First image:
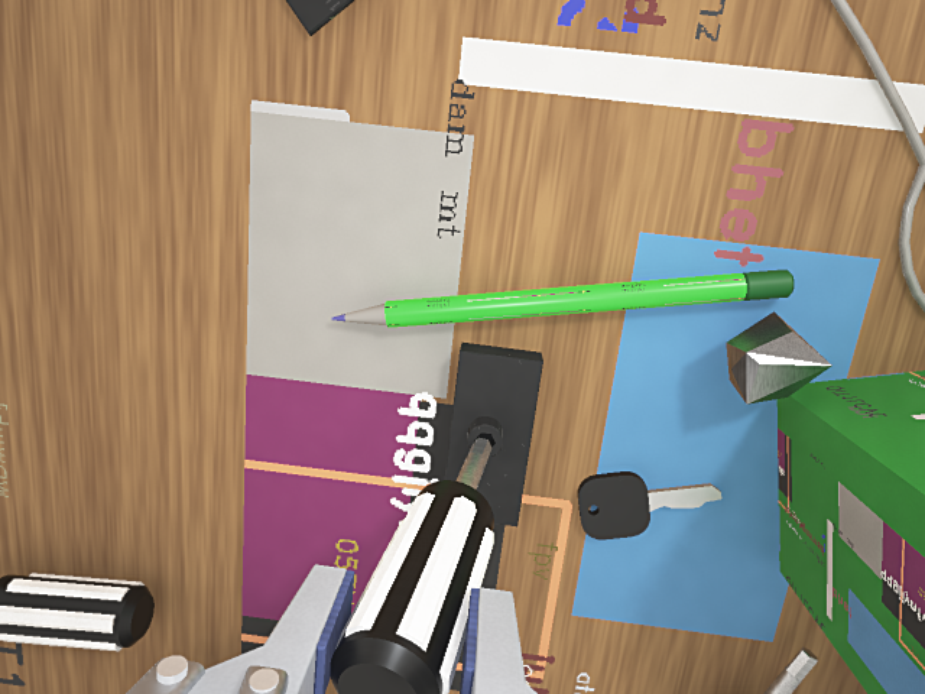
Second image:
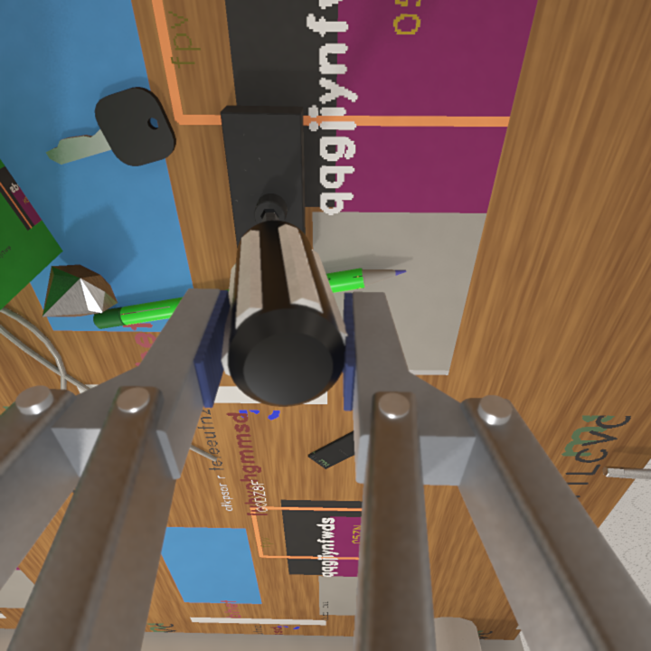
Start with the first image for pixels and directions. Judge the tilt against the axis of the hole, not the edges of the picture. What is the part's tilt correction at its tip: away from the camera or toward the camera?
The tip needs 6.8° away from the camera.
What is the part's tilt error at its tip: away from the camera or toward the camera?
The tip is off by 6.8° toward the camera.
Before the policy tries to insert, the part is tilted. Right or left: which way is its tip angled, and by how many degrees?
Right, 9.7 degrees
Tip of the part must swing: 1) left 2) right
1
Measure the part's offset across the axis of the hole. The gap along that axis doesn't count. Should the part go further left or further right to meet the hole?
right
